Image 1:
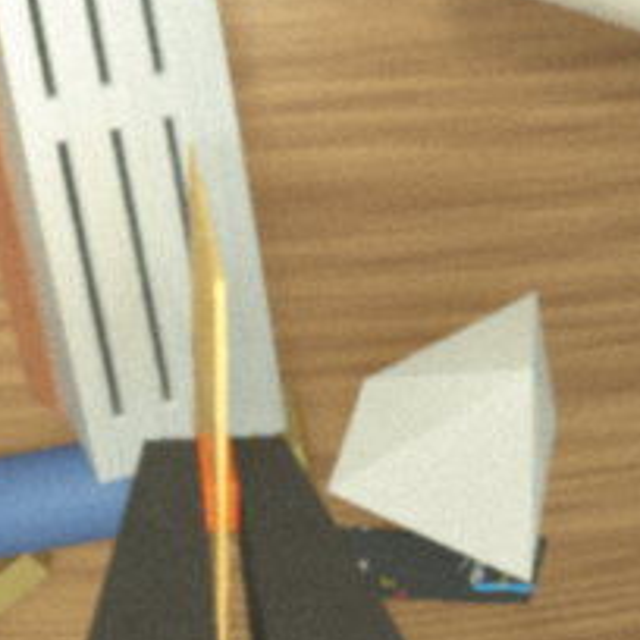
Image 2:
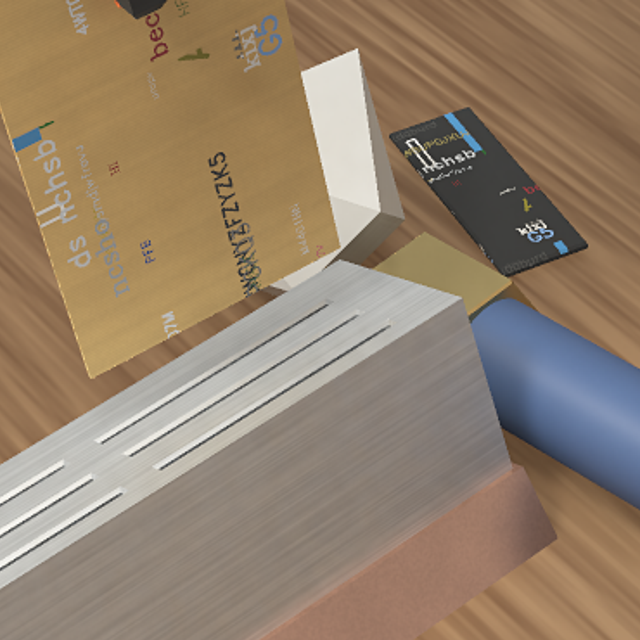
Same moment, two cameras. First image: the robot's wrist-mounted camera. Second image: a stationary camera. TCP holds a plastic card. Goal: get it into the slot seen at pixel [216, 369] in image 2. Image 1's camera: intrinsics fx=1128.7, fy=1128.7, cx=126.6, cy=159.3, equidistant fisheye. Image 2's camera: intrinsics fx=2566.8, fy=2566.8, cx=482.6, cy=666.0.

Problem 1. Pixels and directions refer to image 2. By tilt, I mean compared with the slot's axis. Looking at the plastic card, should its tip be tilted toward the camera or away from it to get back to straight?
toward

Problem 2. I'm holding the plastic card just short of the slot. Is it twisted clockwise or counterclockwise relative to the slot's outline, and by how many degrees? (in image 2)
Clockwise, 9 degrees.

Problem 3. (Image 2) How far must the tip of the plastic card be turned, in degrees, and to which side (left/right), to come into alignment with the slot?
3 degrees, right

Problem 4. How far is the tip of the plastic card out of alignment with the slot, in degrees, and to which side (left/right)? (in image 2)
3 degrees, left

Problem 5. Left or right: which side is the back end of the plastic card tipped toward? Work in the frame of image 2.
Right

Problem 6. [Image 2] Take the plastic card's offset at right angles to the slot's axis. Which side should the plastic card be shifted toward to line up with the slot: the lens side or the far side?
the far side

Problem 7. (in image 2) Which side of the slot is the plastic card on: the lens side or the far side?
the lens side

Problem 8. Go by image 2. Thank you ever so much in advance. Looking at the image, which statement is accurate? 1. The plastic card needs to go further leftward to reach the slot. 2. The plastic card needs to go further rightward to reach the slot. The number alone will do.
1
